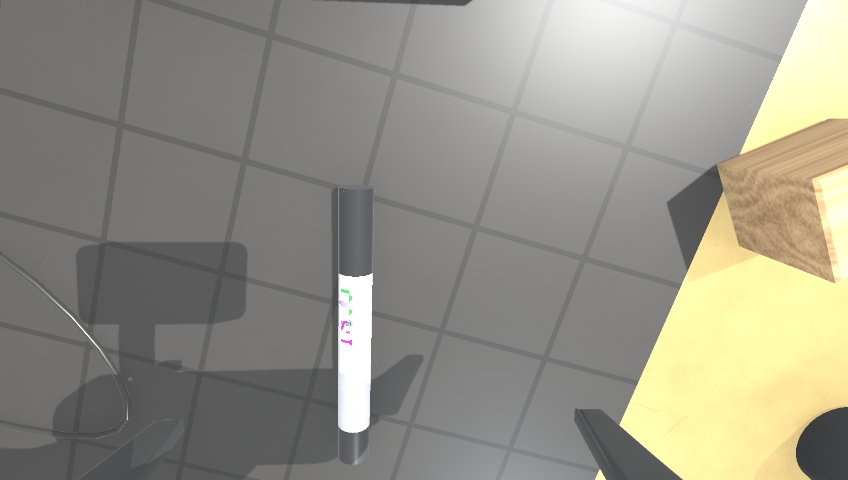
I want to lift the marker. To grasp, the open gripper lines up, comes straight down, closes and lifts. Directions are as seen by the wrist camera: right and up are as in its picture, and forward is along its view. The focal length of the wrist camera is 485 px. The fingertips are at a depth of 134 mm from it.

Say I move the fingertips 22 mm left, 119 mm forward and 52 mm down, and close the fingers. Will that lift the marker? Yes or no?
Yes
